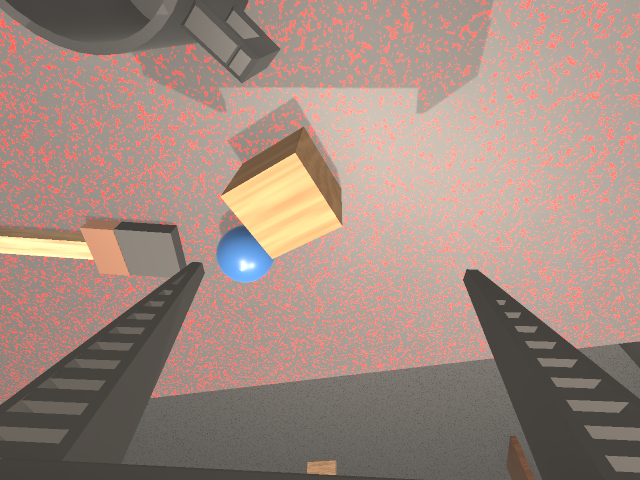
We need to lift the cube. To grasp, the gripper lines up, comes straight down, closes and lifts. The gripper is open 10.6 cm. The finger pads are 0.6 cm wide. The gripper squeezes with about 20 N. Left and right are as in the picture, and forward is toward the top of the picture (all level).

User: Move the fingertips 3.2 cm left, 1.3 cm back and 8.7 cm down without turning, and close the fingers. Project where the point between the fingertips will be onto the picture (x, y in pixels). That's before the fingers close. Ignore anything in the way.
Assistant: (285, 199)

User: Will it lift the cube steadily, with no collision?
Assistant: Yes

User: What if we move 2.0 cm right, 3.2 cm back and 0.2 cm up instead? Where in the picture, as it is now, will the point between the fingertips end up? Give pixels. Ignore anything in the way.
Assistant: (374, 328)

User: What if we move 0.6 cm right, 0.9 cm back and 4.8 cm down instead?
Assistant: (344, 228)

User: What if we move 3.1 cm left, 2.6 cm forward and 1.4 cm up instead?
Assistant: (237, 233)

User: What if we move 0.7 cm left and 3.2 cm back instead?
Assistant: (314, 323)

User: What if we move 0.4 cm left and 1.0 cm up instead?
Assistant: (320, 287)

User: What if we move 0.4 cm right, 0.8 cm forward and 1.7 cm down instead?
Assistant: (343, 231)

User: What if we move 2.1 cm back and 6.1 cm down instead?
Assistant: (332, 232)

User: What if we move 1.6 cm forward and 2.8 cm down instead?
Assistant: (333, 202)
